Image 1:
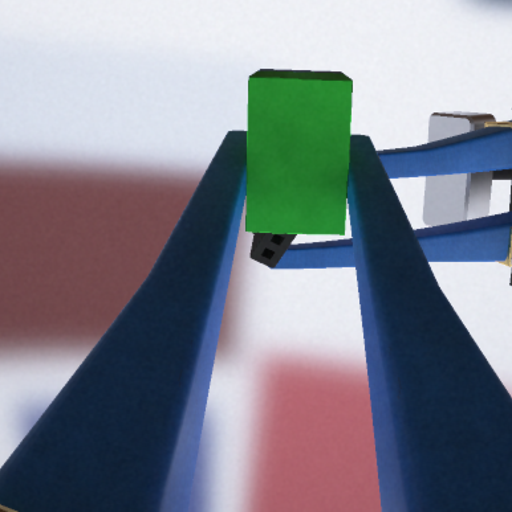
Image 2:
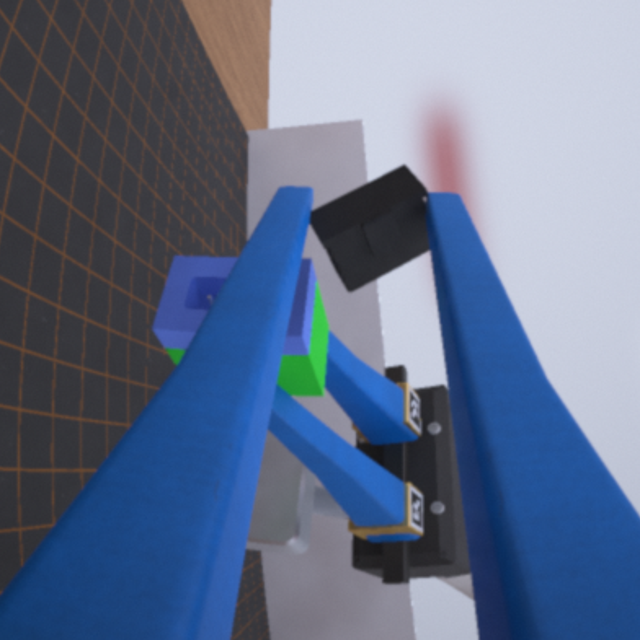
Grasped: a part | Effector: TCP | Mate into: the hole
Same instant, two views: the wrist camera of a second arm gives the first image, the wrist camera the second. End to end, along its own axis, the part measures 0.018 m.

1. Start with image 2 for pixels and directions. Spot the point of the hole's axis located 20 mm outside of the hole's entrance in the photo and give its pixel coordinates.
(208, 236)

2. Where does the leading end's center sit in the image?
(384, 258)

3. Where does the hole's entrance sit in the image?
(232, 294)

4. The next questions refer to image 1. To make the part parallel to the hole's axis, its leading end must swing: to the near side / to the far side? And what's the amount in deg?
Near side, 8°

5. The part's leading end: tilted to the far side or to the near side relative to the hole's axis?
Far side

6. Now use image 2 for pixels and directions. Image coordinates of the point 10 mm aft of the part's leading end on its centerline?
(374, 228)

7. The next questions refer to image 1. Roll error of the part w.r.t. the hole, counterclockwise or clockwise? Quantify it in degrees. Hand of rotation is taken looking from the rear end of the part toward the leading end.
Counterclockwise, 27°

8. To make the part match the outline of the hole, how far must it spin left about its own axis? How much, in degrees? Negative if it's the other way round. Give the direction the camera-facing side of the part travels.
27

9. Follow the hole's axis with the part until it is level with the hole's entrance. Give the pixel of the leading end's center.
(276, 247)

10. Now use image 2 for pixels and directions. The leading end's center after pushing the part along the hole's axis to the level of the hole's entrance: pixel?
(386, 275)

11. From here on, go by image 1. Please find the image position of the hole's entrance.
(298, 132)

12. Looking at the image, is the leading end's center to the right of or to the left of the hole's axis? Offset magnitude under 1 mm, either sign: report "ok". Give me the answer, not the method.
Left

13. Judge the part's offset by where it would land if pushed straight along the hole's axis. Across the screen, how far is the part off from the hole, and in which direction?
3 mm to the left

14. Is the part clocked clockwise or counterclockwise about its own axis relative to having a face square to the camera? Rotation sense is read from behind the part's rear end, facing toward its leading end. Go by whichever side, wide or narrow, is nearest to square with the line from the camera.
Counterclockwise

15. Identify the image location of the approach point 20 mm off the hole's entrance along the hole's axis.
(299, 120)

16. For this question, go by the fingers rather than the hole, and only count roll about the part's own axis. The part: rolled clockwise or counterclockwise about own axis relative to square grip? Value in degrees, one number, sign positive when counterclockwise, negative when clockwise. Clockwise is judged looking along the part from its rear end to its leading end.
27

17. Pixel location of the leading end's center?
(277, 239)

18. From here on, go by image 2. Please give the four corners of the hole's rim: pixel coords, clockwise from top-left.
(191, 276), (282, 278), (277, 312), (182, 308)

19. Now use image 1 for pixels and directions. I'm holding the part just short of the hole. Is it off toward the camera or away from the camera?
It's off away from the camera.

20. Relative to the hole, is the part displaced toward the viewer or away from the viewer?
Away from the viewer

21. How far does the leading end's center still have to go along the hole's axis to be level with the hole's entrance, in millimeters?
6 mm
